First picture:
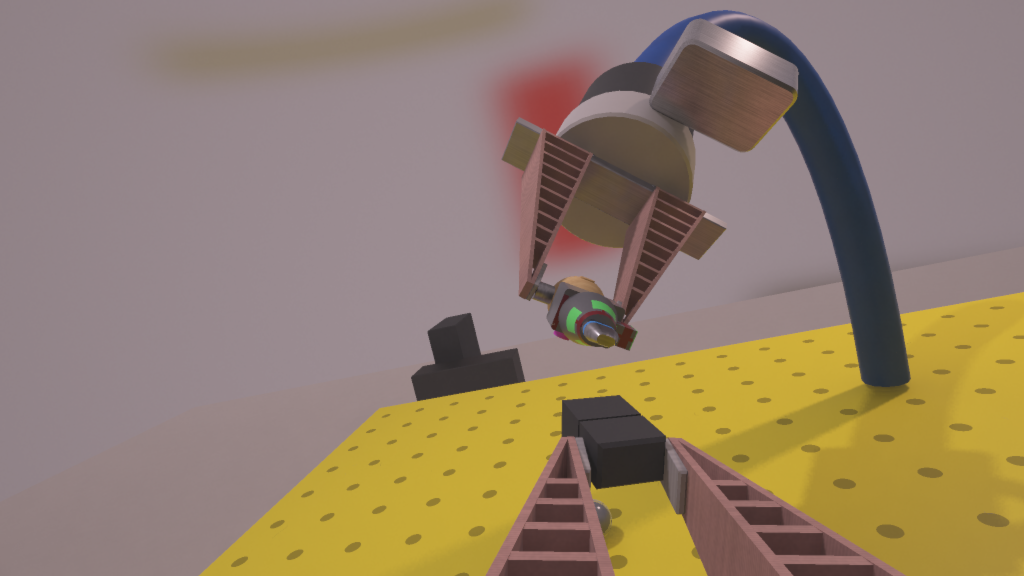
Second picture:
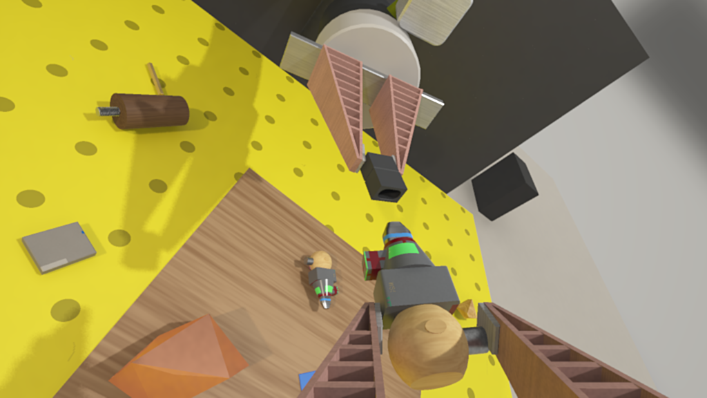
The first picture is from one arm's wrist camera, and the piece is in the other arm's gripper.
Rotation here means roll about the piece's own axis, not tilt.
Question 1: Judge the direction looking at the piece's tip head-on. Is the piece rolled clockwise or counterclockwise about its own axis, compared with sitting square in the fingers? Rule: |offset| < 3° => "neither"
Counterclockwise
